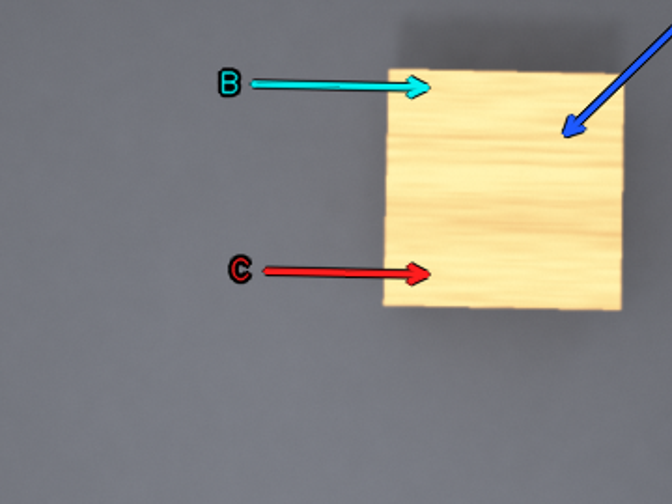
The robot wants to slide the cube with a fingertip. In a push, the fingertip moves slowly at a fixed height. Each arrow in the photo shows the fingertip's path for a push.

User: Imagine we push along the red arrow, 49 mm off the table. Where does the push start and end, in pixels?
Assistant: From (266, 271) to (425, 274)

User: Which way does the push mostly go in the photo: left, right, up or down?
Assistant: right

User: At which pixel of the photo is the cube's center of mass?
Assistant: (498, 194)

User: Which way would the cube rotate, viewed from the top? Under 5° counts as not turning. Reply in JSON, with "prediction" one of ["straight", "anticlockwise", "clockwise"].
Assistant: {"prediction": "anticlockwise"}
